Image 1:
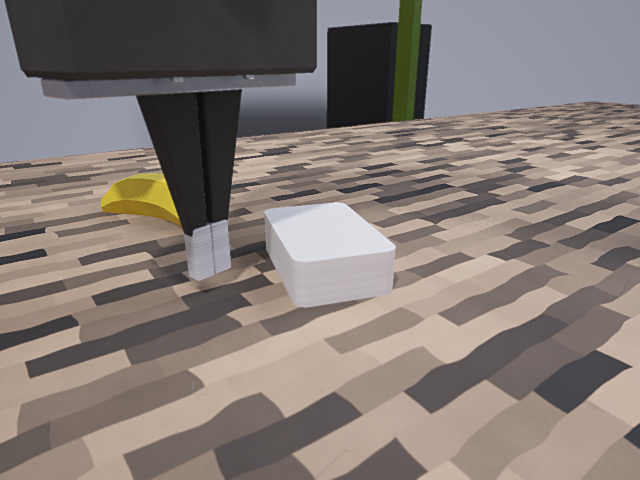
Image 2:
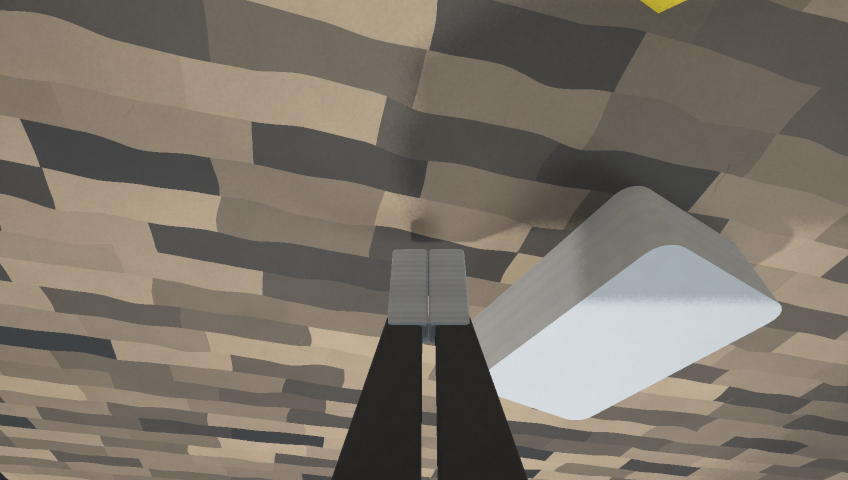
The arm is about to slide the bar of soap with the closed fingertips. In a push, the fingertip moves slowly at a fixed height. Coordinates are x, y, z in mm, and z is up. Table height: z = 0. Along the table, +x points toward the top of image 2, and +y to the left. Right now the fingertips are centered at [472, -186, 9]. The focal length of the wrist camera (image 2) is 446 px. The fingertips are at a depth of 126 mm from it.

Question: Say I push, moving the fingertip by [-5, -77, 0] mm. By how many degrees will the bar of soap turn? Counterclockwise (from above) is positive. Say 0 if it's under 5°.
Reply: -43

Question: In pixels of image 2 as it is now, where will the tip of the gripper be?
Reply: [694, 273]

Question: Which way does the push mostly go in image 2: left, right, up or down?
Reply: right

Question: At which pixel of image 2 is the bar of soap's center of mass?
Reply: [601, 320]

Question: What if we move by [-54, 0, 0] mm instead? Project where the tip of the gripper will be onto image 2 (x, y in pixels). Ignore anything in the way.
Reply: [427, 364]
